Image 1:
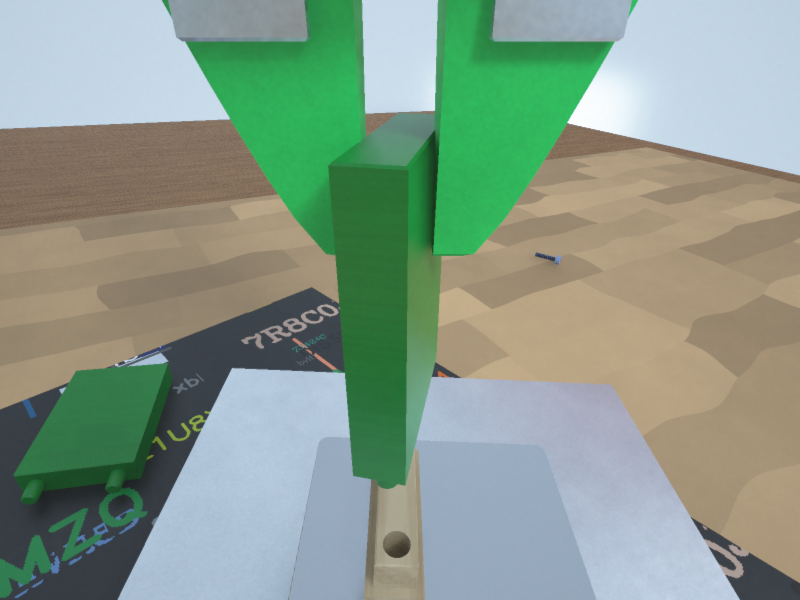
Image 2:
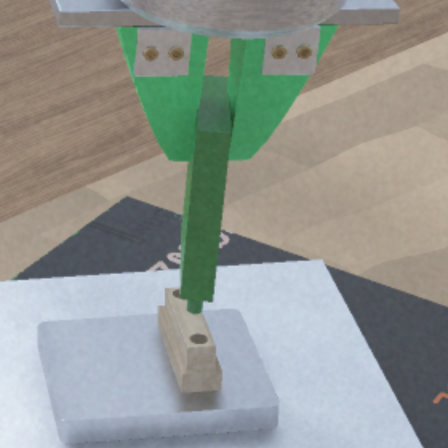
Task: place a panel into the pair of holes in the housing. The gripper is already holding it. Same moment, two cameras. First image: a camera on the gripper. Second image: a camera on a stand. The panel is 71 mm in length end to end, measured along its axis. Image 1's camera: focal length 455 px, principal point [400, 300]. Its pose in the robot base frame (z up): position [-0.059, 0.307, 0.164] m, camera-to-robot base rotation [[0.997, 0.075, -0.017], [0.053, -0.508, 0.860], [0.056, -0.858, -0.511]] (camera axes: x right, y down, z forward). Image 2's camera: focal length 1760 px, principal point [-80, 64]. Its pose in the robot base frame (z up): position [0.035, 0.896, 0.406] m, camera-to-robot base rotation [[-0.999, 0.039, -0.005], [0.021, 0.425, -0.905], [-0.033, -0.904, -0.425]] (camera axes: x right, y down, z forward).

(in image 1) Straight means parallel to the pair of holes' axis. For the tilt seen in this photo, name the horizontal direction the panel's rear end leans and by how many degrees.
Left, 3°
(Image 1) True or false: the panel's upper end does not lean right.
true
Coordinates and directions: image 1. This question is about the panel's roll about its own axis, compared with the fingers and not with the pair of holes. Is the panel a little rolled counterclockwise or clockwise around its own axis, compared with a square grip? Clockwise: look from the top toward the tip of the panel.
clockwise
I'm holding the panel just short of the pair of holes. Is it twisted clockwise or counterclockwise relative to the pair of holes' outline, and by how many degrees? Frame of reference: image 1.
Clockwise, 12 degrees.
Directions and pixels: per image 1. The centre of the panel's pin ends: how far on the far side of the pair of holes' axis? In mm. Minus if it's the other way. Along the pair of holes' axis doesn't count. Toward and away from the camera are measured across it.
5.5
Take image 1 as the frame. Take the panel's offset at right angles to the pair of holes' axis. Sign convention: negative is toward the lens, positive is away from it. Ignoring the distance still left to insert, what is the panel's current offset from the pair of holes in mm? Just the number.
5.5
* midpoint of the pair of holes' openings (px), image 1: [397, 489]
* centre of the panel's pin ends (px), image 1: [401, 432]
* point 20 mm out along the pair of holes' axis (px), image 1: [401, 433]
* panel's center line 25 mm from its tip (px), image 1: [401, 351]
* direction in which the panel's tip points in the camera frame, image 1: [0.00, 0.86, 0.51]
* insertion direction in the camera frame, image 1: [-0.06, 0.86, 0.51]
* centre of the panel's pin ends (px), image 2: [194, 288]
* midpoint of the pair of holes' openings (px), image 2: [189, 315]
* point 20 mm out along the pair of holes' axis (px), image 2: [191, 266]
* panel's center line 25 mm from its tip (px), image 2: [200, 224]
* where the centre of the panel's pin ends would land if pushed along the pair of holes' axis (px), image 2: [192, 324]
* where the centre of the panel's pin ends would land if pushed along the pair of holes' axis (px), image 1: [397, 471]
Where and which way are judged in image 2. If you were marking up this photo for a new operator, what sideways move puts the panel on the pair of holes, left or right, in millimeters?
Left, 1.1 mm
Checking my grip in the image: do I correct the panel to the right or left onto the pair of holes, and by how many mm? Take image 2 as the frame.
Left, 1.1 mm
